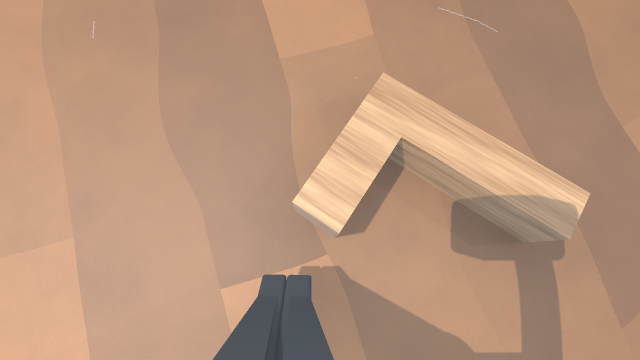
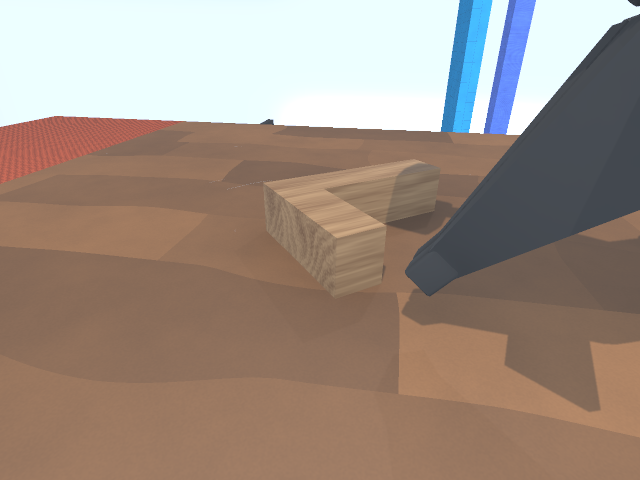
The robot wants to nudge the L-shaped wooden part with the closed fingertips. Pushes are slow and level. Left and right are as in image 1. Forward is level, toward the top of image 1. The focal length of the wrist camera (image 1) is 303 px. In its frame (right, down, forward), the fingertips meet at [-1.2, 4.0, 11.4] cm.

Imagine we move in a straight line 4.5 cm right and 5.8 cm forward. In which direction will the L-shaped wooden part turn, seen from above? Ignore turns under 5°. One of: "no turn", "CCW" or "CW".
CW

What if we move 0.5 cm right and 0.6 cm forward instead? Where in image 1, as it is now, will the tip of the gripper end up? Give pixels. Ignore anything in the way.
[300, 267]

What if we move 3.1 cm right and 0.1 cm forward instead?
[368, 283]
